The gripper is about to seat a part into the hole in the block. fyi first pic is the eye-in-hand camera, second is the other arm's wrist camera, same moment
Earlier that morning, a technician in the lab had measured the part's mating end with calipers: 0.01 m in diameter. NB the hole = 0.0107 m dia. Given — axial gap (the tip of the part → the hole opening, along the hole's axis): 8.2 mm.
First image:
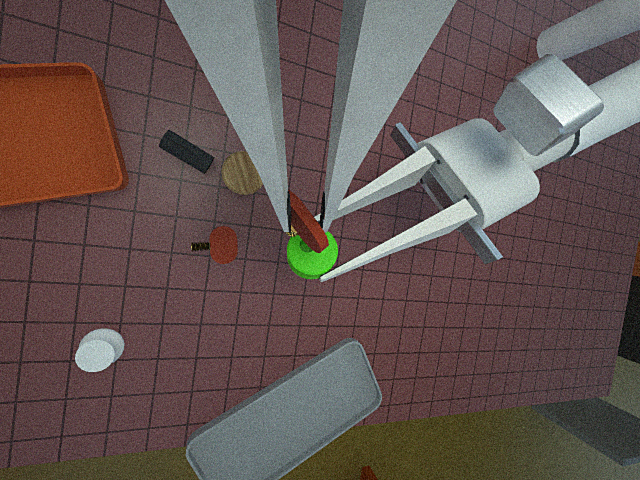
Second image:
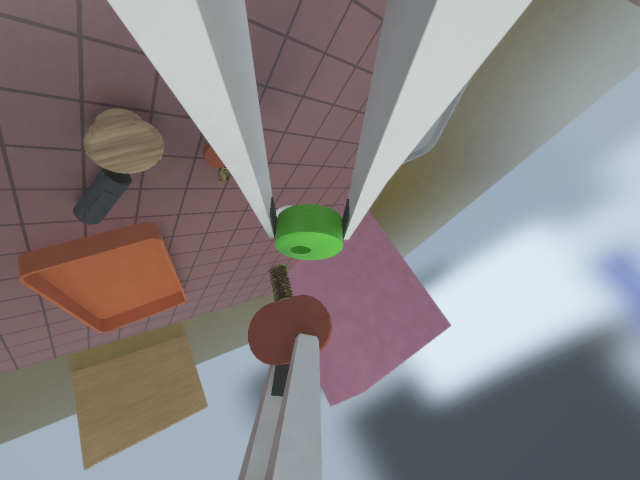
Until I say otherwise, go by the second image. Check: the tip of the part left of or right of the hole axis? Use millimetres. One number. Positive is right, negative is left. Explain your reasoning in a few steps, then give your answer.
Leading end at x=277, y=268, hole at x=300, y=250
Gap along the axis ≈ 8.2 mm
Pushed straight in, it lands at x=278, y=253
Its miss has a component of 21.6 px left
Scale that way ≈ 1.92 px/mm
Offset = 21.6 / 1.92 = 11.3 mm
Answer: -11.3
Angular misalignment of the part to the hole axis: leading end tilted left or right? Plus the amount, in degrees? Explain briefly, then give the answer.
Leading end at x=277, y=268
30 mm back along its center line: x=289, y=326
If it were straight, that would be at x=273, y=329
The difference has a component of 16.3 px right
At about 2.14 px/mm, that's 16.3 / 2.14 = 7.6 mm
Its back end leans asin(7.6 / 30) = 15° that way, so its leading end points left
Answer: Left, 15°
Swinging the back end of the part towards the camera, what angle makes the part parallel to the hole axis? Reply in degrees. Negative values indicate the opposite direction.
-3
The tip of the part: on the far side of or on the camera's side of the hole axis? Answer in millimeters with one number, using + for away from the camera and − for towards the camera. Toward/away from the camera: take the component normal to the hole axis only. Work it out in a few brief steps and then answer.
The second image: leading end at x=277, y=268, hole at x=300, y=250
The first image: leading end at x=292, y=229, hole at x=307, y=244
Let g be the gap along the axis, d the offset away from the second image's camera, and s the offset to the right in the second image
s ≈ -11.2 mm
In the second image it looks 9.7 mm out along the axis: 0.93 g + 0.38 d + 0.02 s = 9.7
In the first image it looks -11.5 mm across the axis (right is positive): -0.81 d + 0.58 s = -11.5
Solving: g = 8.1 mm, d = 6.2 mm
Answer: 6.2
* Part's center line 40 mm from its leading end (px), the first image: x=304, y=218
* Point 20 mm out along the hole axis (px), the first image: x=309, y=234
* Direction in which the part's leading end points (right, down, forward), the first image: [-0.23, 0.14, 0.96]
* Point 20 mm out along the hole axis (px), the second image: x=299, y=288
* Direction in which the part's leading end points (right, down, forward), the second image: [-0.24, -0.86, 0.45]
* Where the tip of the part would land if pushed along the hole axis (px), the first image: x=292, y=233
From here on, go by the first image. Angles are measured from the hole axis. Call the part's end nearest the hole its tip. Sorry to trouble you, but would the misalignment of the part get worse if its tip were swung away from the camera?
Yes
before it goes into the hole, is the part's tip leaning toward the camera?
no
